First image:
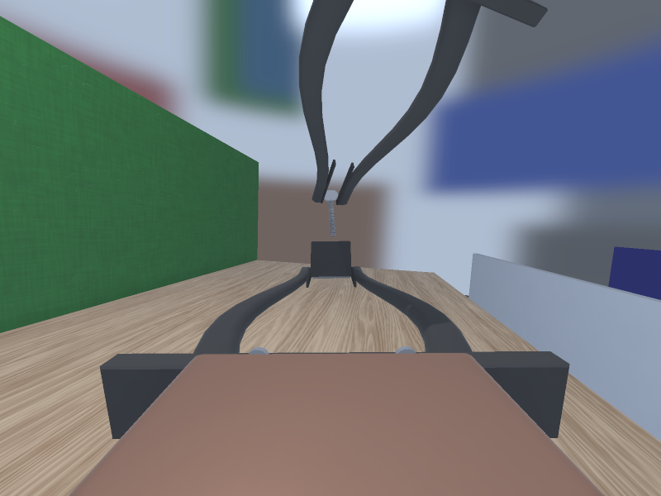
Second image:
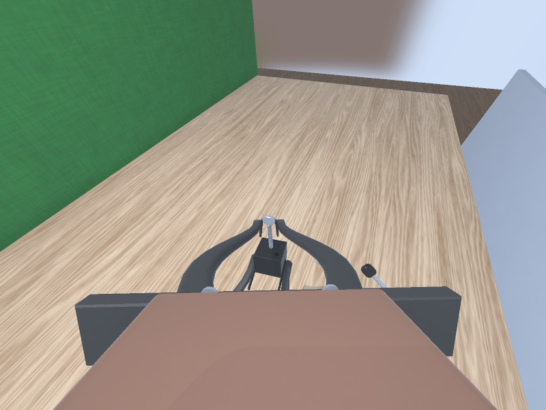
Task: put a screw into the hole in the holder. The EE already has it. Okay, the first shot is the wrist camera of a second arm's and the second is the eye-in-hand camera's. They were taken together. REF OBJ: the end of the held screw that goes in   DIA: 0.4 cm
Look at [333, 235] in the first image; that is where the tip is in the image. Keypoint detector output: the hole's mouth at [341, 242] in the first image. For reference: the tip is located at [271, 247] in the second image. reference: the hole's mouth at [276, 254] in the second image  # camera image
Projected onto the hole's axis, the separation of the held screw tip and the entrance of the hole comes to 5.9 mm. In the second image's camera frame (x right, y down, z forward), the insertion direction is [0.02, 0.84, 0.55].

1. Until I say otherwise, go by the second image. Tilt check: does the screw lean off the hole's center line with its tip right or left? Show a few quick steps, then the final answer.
Tip at [271, 247]
30 mm back along its center line: [268, 221]
If it were straight, that would be at [270, 222]
The difference has a component of 1.5 px left
At about 1.12 px/mm, that's 1.5 / 1.12 = 1.3 mm
Its back end leans asin(1.3 / 30) = 2° that way, so its tip points right
=> right

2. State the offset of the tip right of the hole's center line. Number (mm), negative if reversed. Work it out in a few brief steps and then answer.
Tip at [271, 247], hole at [276, 254]
Gap along the axis ≈ 5.9 mm
Pushed straight in, it lands at [271, 251]
Its miss has a component of 5.2 px left
Scale that way ≈ 1.02 px/mm
Offset = 5.2 / 1.02 = 5.1 mm
=> -5.1
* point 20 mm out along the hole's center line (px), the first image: [340, 216]
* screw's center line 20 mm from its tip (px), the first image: [331, 210]
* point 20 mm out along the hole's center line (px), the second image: [276, 239]
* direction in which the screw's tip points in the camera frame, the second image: [0.07, 0.86, 0.51]
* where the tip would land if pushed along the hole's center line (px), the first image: [333, 243]

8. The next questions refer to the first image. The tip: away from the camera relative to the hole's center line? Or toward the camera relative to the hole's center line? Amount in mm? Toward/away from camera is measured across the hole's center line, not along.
away, 2.3 mm

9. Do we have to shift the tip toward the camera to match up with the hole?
yes
